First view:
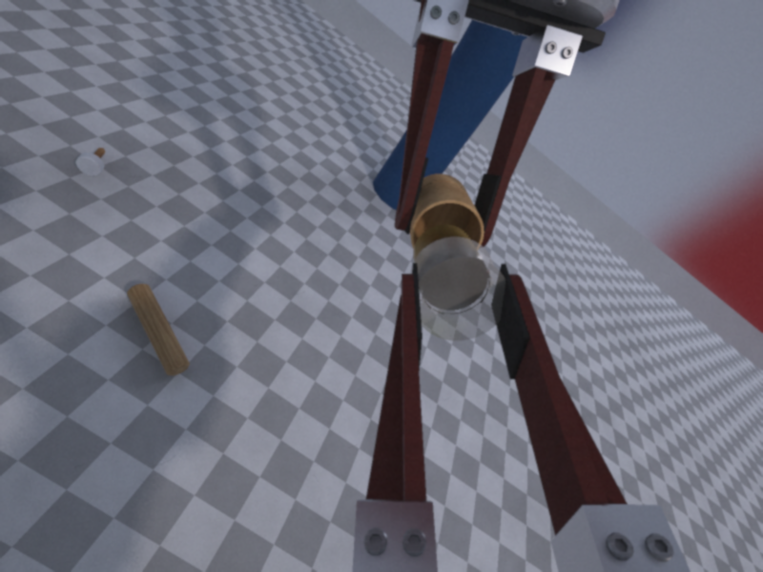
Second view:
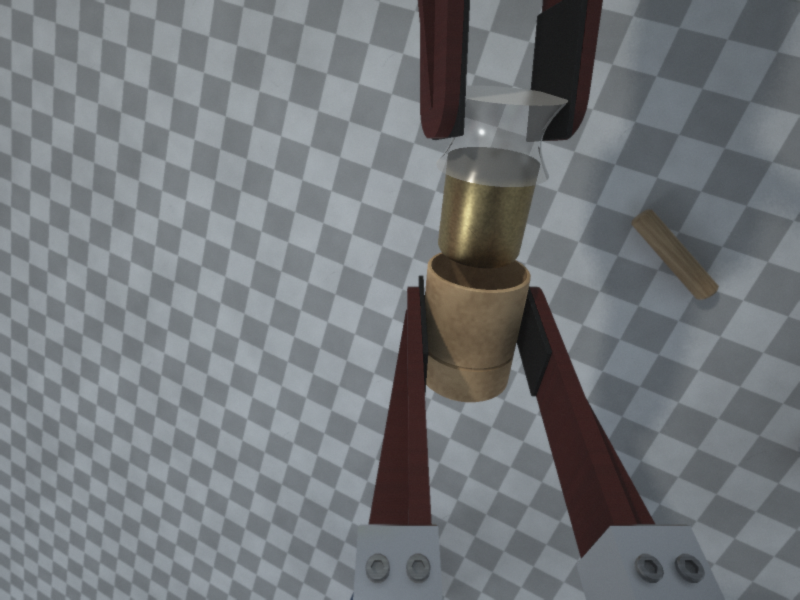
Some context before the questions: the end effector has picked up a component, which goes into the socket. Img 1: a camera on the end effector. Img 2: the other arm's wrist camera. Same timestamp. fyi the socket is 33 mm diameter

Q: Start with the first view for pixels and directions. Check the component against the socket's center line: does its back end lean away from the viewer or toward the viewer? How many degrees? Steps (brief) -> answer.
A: If it were straight, the component would be seen about 27° from end-on
It's seen about 23° from end-on
Its back end leans 27 - 23 = 4° toward the viewer, so its tip points away from the viewer
Answer: Toward, 4°
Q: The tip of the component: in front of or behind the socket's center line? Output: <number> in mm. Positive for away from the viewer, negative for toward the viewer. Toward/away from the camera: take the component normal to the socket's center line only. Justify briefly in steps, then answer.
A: The first view: tip at [442, 252], socket at [447, 235]
The second view: tip at [477, 249], socket at [478, 267]
Let g be the gap along the axis, d the offset away from the first view's camera, and s the offset to the right in the first view
s ≈ -4.2 mm
In the first view it looks 7.0 mm out along the axis: 0.42 g + 0.91 d + 0.02 s = 7.0
In the second view it looks 6.5 mm out along the axis: 0.92 g + 0.28 d - 0.28 s = 6.5
Solving: g = 4.0 mm, d = 5.9 mm
Answer: 5.9
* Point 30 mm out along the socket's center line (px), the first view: [455, 264]
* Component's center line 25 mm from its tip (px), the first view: [450, 273]
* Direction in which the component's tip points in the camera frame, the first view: [0.00, -0.44, 0.90]
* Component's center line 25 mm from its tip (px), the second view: [489, 180]
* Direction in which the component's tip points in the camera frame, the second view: [-0.05, 0.83, 0.55]
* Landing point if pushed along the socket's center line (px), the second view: [476, 259]
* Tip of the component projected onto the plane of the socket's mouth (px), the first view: [441, 248]
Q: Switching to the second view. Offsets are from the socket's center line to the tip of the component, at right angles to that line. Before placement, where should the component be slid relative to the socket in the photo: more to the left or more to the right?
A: It should be slid more to the right.
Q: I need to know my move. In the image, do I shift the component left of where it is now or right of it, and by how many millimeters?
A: Right of it, 1.3 mm
